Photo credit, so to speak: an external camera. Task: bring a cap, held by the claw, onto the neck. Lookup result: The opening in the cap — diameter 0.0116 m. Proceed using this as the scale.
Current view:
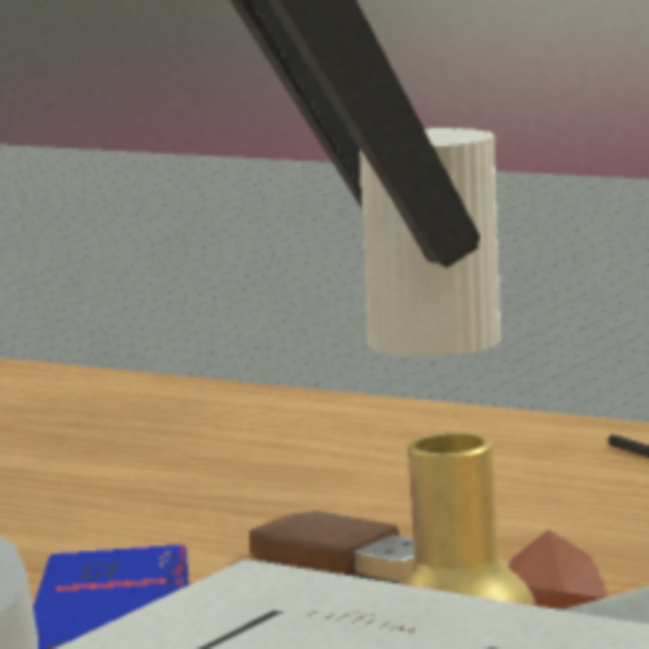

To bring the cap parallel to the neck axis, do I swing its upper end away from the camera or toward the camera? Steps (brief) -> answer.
Lower end at (434, 342)
10 mm back along its center line: (431, 264)
If it were straight, that would be at (429, 264)
The difference has a component of 0.6 px away from the camera
At about 1.7 px/mm, that's 0.6 / 1.7 = 0.4 mm
Its upper end leans asin(0.4 / 10) = 2° that way, so its lower end points toward the camera
=> toward
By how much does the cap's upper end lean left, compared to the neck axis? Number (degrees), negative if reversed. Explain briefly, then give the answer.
Lower end at (434, 342)
10 mm back along its center line: (431, 264)
If it were straight, that would be at (429, 264)
The difference has a component of 1.7 px right
At about 8.0 px/mm, that's 1.7 / 8.0 = 0.2 mm
Its upper end leans asin(0.2 / 10) = 1° that way, so its lower end points left
=> -1
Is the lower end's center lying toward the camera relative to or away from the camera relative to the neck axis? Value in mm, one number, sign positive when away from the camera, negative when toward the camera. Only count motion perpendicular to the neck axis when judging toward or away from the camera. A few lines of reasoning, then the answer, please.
Lower end at (434, 342), neck at (449, 443)
Gap along the axis ≈ 11.8 mm
Pushed straight on, it lands at (439, 433)
Its miss has a component of 10.8 px away from the camera
Scale that way ≈ 2.17 px/mm
Offset = 10.8 / 2.17 = 5.0 mm
=> +5.0
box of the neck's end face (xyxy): [407, 431, 491, 455]
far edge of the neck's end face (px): (449, 432)
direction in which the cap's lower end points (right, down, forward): [0.03, 0.99, 0.12]
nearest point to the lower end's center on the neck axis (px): (444, 351)
